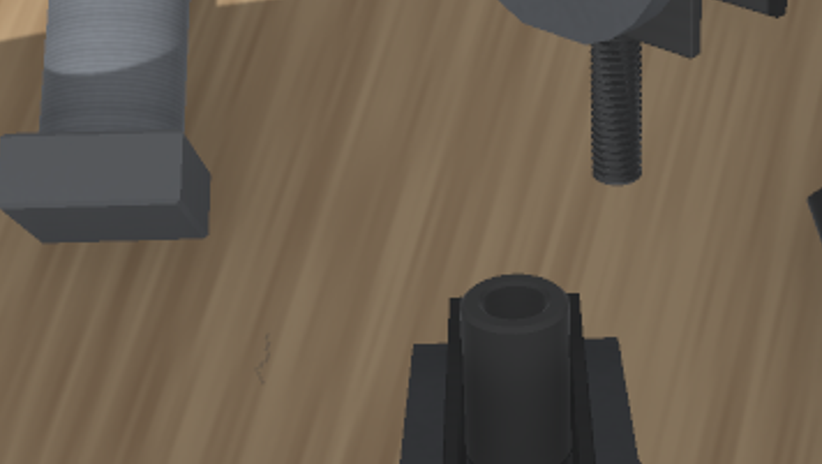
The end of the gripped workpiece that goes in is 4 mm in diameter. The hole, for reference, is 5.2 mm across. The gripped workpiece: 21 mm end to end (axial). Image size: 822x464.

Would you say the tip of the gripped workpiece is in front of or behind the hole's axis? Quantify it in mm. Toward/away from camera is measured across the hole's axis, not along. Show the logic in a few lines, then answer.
Leading end at [616, 174], hole at [514, 299]
Gap along the axis ≈ 10.2 mm
Pushed straight in, it lands at [617, 289]
Its miss has a component of 8.6 px away from the viewer
Scale that way ≈ 6.61 px/mm
Offset = 8.6 / 6.61 = 1.3 mm
Answer: 1.3 mm behind
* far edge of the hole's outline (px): [515, 282]
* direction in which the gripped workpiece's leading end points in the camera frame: [0.02, 0.95, 0.32]
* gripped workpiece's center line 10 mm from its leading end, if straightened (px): [616, 56]
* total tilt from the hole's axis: 0°
